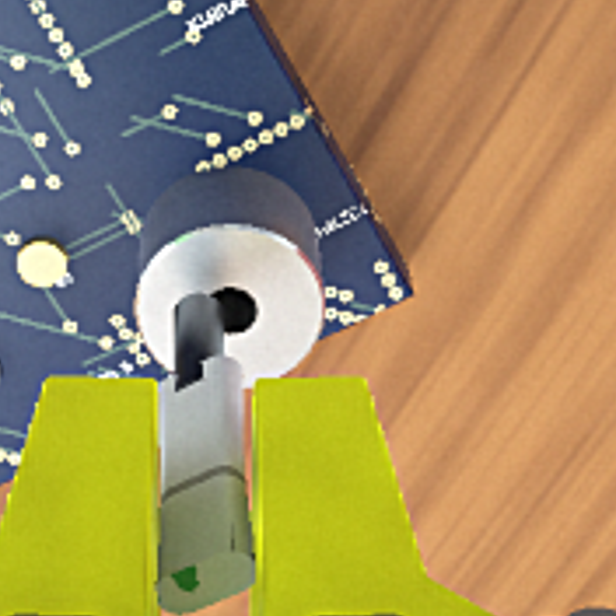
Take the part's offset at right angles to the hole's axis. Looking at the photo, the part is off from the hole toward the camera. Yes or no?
Yes

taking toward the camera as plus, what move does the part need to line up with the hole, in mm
-2.1 mm

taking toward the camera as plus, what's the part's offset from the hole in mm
+2.1 mm

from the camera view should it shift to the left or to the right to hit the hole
to the right

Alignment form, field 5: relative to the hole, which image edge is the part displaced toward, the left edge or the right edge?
Left edge

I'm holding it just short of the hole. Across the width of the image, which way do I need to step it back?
To the right.
